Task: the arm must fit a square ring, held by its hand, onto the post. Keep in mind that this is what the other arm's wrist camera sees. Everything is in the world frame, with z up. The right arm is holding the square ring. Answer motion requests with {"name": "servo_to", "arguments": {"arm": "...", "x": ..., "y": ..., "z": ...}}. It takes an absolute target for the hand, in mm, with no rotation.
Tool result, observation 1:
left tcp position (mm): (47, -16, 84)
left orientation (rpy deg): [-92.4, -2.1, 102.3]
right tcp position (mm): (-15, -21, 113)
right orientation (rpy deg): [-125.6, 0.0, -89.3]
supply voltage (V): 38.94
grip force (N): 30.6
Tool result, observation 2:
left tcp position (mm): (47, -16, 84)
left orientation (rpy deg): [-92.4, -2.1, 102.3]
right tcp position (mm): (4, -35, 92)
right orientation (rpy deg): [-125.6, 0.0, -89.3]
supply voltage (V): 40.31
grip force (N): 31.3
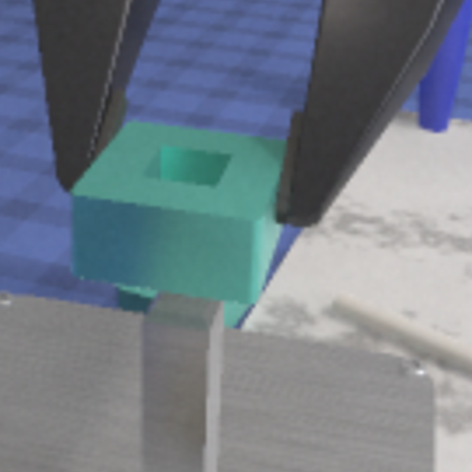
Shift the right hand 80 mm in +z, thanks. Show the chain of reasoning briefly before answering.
Now at (4, -35, 92)
Move by (0, 0, 80)
x: 4 + 0 = 4
y: -35 + 0 = -35
z: 92 + 80 = 172
Answer: {"name": "servo_to", "arguments": {"arm": "right", "x": 4, "y": -35, "z": 172}}

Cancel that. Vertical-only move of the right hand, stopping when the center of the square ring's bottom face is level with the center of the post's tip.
{"name": "servo_to", "arguments": {"arm": "right", "x": 4, "y": -35, "z": 81}}

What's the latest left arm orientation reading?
[-92.4, -2.1, 102.3]
